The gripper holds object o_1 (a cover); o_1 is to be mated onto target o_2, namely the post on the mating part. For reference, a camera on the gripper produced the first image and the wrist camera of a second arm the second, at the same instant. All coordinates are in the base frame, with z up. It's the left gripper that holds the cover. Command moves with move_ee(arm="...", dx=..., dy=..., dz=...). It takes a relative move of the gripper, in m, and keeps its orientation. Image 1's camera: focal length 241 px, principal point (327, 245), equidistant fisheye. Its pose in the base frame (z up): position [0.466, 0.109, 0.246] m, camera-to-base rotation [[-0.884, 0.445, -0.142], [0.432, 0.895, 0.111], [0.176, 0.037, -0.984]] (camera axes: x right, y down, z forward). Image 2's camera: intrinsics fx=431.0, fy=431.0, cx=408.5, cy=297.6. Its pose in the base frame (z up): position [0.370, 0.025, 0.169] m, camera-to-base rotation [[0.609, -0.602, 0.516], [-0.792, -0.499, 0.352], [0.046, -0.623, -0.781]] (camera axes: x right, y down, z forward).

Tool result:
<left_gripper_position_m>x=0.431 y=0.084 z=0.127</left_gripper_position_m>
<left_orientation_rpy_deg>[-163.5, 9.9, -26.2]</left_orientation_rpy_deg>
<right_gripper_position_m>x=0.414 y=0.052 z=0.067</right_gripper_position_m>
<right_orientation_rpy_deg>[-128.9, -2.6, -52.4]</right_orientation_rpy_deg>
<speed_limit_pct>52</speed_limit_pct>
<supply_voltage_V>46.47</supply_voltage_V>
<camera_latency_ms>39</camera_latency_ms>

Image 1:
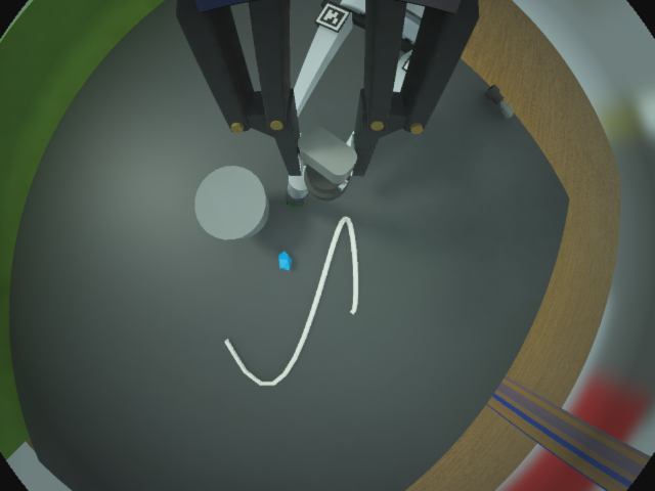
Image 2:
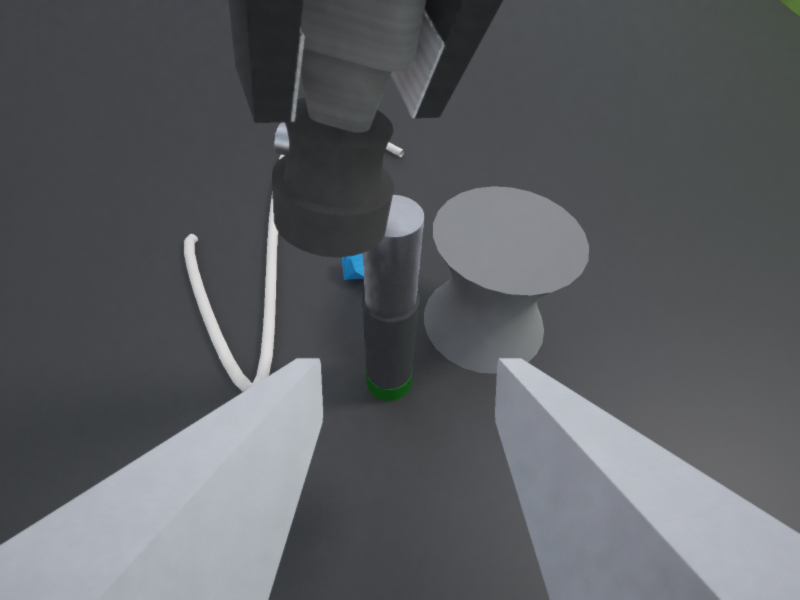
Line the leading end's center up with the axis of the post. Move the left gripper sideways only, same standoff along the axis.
move_ee(arm="left", dx=0.014, dy=-0.008, dz=0.000)
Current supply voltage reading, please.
46.47 V
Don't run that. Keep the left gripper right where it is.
move_ee(arm="left", dx=0.000, dy=0.000, dz=0.000)
